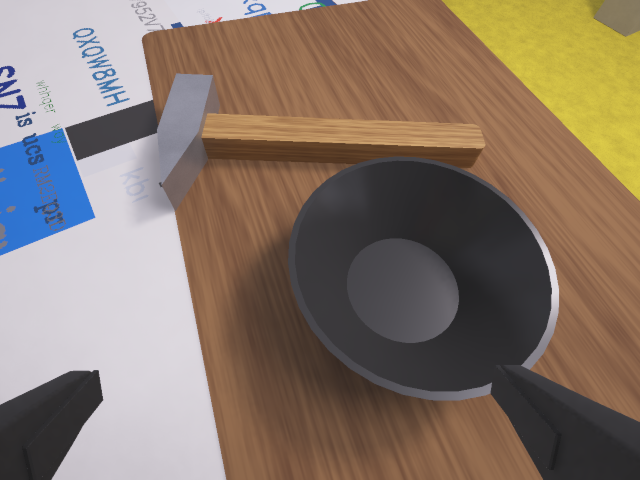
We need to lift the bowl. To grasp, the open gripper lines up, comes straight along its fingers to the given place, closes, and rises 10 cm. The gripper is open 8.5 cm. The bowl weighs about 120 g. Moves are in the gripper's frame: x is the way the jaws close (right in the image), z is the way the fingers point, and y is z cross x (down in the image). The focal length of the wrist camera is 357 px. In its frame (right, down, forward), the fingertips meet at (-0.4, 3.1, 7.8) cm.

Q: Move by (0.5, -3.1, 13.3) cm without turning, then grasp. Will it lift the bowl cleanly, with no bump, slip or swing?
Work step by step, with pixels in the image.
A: Open fingertips: (234, 181) and (386, 183)
Their height above the table: 5.2 cm
Way in: clear.
Between the pads: nothing. They close 0.7 cm to the side of it.
Answer: No.

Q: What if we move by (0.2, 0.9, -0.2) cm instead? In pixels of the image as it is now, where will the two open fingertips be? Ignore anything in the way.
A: (110, 429) and (500, 421)

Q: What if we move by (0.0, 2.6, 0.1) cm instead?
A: (119, 476) and (475, 467)
